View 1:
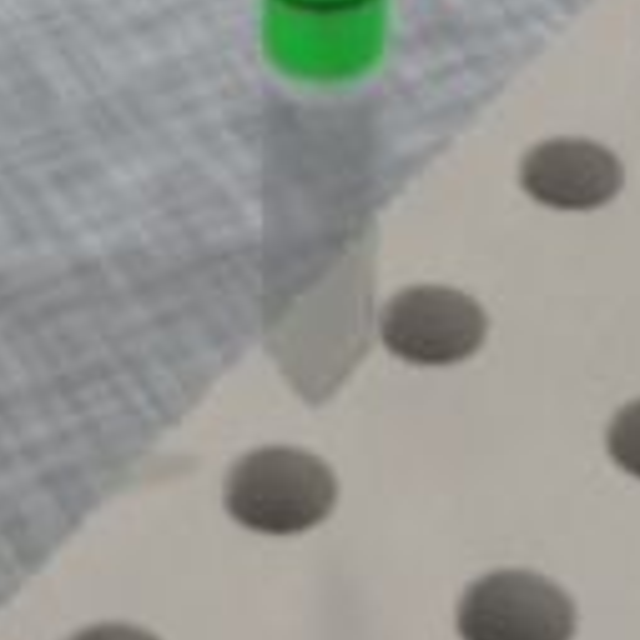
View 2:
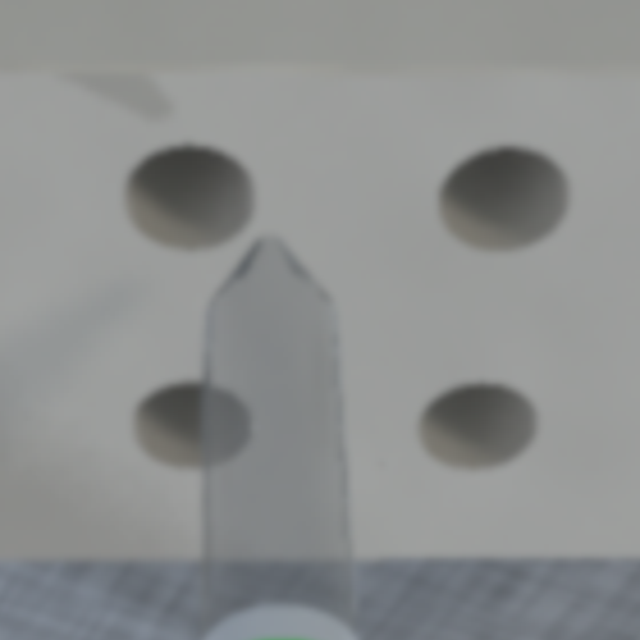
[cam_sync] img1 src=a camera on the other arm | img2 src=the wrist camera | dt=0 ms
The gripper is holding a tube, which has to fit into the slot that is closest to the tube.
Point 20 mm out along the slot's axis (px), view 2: (186, 346)
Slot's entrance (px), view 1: (279, 489)
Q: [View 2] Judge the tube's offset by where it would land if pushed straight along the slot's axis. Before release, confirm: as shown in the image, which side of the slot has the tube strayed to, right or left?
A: Right
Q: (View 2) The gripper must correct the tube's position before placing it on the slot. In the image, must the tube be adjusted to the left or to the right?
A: To the left
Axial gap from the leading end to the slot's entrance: 0.7 cm
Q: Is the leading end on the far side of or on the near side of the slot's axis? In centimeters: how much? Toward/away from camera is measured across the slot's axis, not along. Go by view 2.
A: 0.0 cm
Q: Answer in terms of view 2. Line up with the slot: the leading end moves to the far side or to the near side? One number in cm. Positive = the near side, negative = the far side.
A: 0.0
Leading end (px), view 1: (315, 397)
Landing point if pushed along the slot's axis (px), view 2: (268, 195)
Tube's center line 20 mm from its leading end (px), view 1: (318, 260)
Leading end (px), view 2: (269, 247)
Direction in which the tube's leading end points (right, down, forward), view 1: [0.03, 0.66, 0.75]
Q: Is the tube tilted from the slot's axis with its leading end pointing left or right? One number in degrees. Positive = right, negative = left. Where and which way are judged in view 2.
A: 0
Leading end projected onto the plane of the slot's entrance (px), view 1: (314, 445)
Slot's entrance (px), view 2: (190, 198)
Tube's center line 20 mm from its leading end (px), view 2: (273, 406)
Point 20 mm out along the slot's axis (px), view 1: (279, 358)
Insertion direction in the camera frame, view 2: [-0.02, -0.64, 0.77]
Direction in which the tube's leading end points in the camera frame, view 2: [-0.02, -0.64, 0.77]
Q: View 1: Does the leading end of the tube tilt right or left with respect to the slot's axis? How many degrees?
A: 0 degrees
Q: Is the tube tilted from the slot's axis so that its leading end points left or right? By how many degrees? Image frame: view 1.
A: 0 degrees
